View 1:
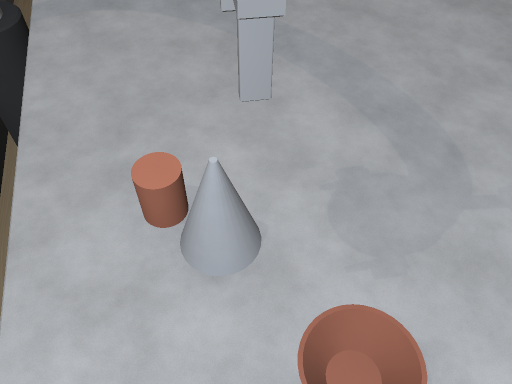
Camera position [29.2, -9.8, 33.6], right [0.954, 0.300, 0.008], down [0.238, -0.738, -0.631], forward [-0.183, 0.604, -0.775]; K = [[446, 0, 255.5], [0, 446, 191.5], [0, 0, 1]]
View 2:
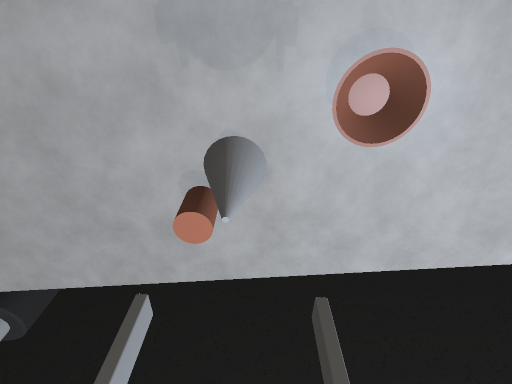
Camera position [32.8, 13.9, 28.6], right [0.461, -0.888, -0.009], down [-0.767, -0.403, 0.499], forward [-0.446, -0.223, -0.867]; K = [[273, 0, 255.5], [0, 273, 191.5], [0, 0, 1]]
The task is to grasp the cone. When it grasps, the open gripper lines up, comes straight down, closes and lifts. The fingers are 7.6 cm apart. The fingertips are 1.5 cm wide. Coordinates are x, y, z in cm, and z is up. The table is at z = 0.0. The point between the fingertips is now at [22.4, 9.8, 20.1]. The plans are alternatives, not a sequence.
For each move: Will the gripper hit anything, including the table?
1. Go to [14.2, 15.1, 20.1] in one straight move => No.
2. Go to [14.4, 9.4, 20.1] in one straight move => No.
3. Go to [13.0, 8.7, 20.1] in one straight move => No.
